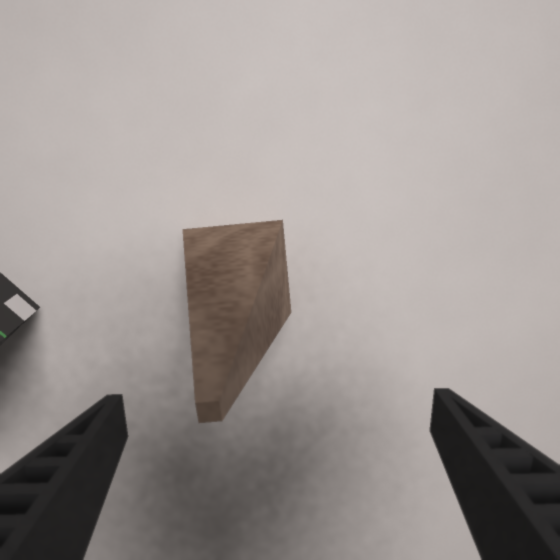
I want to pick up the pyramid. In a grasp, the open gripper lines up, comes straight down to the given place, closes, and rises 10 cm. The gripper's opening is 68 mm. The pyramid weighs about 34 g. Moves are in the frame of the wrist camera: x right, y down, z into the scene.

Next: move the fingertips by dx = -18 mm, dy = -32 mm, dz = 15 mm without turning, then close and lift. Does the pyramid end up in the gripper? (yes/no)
no

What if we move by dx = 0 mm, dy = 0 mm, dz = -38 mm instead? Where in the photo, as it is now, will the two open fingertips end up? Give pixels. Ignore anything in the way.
(41, 489) and (513, 480)
